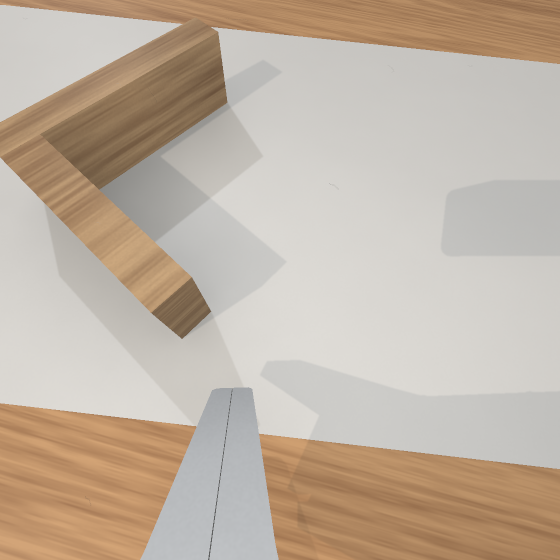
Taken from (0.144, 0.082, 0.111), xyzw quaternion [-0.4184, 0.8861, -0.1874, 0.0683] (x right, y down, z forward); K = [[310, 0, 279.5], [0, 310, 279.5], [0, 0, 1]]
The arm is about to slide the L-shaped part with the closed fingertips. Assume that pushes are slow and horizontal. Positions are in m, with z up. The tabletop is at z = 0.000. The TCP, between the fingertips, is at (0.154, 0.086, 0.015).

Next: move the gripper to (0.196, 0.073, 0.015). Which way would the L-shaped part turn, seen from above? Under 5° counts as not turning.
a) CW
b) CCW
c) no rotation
c

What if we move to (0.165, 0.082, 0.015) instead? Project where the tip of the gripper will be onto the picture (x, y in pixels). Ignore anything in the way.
(223, 354)

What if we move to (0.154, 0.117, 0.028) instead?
(116, 482)

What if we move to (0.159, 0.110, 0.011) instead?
(159, 434)

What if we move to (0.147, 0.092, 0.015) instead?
(230, 426)

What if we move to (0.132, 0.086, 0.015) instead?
(280, 457)
